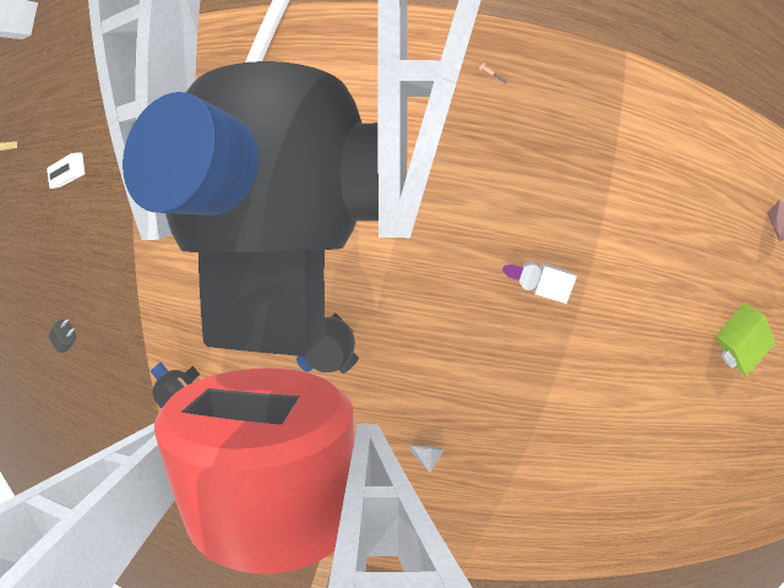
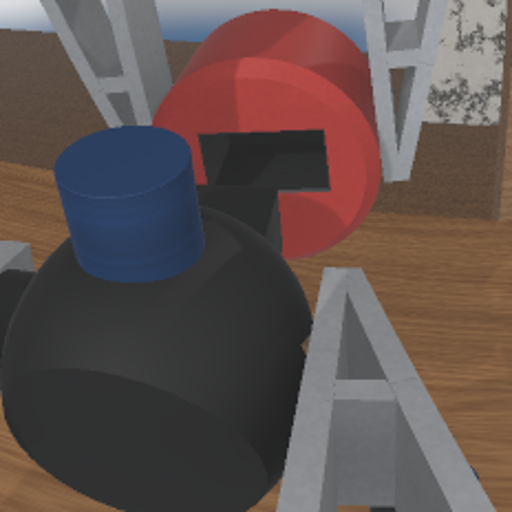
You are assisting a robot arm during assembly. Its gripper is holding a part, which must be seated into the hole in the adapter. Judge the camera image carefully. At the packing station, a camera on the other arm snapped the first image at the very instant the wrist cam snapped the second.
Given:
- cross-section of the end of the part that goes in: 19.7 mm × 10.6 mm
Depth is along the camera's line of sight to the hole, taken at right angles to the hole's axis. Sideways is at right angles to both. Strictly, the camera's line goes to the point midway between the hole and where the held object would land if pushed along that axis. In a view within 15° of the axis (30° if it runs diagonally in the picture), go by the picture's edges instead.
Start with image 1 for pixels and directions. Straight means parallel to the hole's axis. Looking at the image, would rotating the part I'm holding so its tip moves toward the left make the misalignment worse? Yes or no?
Yes

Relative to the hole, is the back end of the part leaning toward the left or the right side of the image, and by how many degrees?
Toward the right side, 2 degrees

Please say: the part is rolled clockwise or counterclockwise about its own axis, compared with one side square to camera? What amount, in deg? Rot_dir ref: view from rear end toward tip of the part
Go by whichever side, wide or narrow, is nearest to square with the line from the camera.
clockwise, 25°

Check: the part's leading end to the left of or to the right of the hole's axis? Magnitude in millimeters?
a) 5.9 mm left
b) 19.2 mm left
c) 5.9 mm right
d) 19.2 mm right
c

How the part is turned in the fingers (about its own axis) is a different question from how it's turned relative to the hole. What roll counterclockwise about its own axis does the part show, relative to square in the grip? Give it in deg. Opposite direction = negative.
0

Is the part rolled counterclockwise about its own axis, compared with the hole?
no
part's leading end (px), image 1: [264, 343]
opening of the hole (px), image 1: [240, 404]
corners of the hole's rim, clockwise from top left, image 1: [182, 411], [209, 389], [298, 396], [280, 423]
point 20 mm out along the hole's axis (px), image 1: [228, 301]
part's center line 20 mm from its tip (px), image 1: [261, 230]
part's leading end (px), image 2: [217, 212]
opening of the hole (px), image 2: [264, 163]
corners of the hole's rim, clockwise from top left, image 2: [200, 135], [322, 131], [328, 189], [211, 192]
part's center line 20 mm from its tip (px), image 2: [184, 301]
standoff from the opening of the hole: 12.0 mm
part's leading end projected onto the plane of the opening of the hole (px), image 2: [231, 172]
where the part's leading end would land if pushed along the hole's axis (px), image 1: [271, 404]

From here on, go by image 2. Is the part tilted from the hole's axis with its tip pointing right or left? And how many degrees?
right, 1°

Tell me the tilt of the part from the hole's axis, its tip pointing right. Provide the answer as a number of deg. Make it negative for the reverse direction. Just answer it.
1

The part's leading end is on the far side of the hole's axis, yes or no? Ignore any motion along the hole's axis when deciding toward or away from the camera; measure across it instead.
yes

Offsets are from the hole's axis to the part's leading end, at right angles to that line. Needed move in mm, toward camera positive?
3.7 mm
